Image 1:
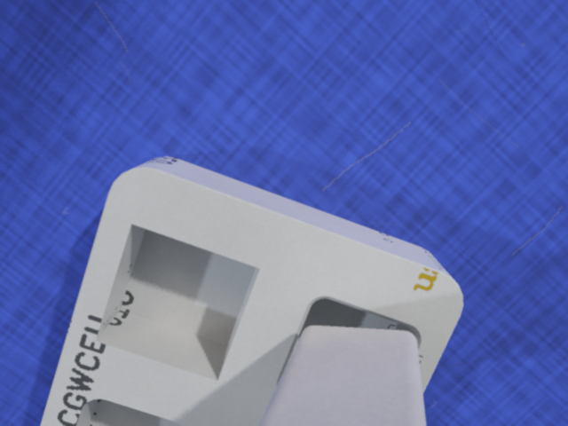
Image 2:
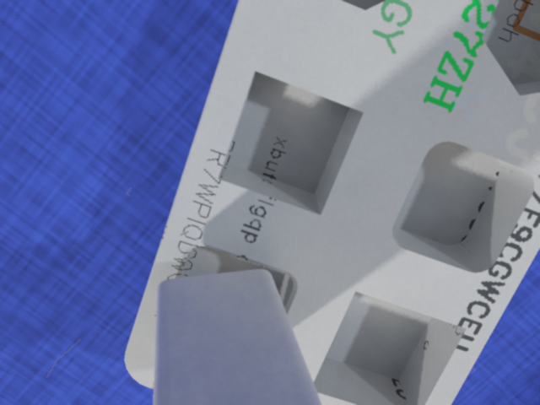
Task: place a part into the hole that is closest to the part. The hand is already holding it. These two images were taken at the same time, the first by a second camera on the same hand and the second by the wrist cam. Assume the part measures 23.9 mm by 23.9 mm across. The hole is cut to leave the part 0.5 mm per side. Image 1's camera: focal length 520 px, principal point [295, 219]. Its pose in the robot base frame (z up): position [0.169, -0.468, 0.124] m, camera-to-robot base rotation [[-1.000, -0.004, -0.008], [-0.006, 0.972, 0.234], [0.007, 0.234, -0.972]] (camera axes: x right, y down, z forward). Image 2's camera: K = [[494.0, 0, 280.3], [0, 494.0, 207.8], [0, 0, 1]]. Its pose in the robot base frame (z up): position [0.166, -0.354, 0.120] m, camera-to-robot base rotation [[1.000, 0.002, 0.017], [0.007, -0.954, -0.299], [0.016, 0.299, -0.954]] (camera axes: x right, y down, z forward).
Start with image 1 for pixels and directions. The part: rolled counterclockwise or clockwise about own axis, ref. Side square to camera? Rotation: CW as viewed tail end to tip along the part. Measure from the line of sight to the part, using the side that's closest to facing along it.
Counterclockwise
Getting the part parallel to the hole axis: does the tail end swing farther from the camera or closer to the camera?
Farther
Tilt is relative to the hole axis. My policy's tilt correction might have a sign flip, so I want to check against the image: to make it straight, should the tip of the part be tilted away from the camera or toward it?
The tip should be tilted toward the camera.
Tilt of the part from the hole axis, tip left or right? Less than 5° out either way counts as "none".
Right
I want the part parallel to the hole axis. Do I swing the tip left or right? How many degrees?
Left, 10°
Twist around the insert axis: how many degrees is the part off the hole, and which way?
21°, counterclockwise
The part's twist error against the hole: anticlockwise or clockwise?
The twist error is anticlockwise.
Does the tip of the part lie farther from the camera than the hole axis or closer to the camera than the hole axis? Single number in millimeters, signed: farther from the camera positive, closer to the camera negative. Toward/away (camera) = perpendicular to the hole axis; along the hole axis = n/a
1
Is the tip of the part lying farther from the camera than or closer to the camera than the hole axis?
Farther
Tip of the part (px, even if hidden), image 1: [358, 379]
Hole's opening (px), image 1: [348, 363]
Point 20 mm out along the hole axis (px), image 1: [359, 417]
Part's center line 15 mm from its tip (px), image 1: [352, 416]
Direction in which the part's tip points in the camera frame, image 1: [0.19, -0.15, 0.97]
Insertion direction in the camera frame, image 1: [-0.01, -0.23, 0.97]
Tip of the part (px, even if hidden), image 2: [217, 319]
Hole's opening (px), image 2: [227, 308]
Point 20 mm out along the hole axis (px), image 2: [218, 360]
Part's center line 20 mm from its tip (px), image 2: [228, 382]
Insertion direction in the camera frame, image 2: [-0.02, -0.30, 0.95]
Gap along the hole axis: 6 mm
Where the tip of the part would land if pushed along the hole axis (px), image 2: [220, 306]
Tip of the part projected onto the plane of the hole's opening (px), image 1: [355, 366]
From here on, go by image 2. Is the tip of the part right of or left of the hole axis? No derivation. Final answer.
Left
